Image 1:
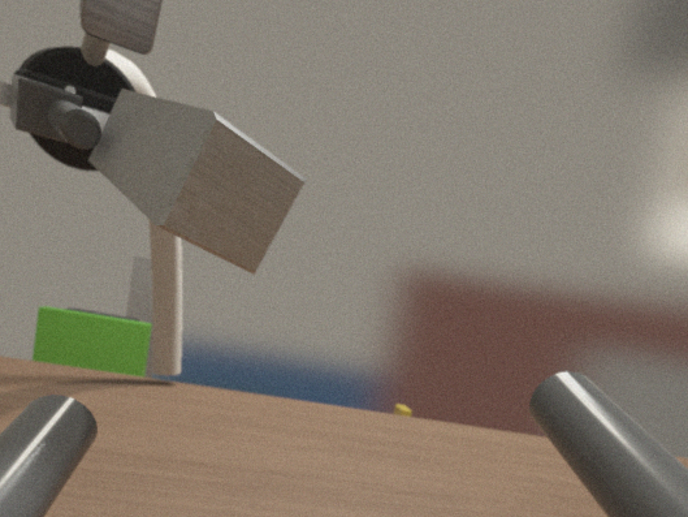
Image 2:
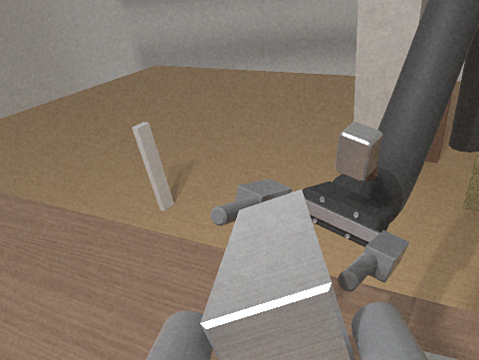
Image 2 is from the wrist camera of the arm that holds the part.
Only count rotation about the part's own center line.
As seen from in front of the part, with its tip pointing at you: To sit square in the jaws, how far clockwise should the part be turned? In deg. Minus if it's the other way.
-17

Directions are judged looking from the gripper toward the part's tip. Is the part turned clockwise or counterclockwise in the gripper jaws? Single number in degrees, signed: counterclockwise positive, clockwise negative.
17
